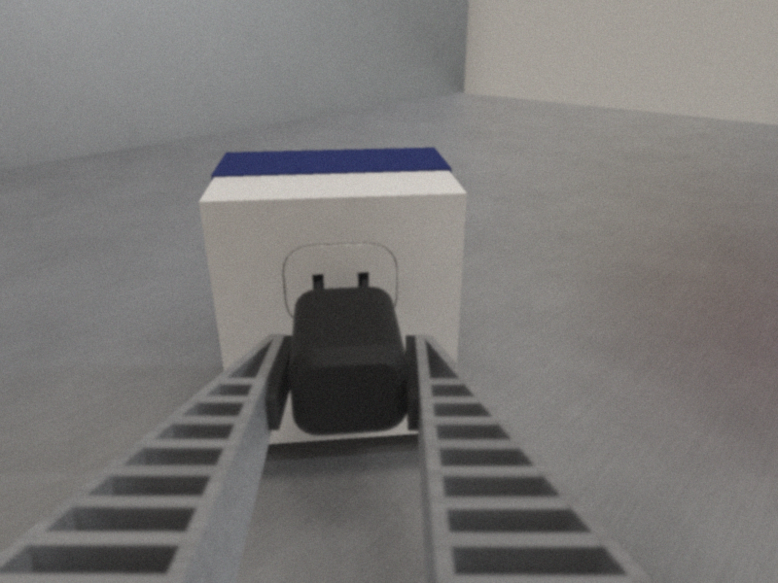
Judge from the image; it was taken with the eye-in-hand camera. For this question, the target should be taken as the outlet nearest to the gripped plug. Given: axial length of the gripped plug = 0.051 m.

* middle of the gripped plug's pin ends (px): (342, 290)
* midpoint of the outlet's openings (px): (341, 286)
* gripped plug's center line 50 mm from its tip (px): (350, 397)
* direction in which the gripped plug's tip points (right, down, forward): [-0.11, -0.44, 0.89]
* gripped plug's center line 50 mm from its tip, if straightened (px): (350, 397)
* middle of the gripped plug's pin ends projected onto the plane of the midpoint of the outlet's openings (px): (341, 285)

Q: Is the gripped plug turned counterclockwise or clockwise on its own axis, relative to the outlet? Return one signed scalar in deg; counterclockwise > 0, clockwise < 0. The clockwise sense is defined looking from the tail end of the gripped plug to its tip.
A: 0.0

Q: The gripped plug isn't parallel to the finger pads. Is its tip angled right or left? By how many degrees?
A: left, 6.3°

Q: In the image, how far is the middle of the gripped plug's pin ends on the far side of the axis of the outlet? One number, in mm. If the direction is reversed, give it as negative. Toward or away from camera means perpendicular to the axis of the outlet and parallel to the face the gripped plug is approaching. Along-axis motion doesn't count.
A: -0.2

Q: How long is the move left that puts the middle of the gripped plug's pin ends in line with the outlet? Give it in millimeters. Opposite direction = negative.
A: 0.2
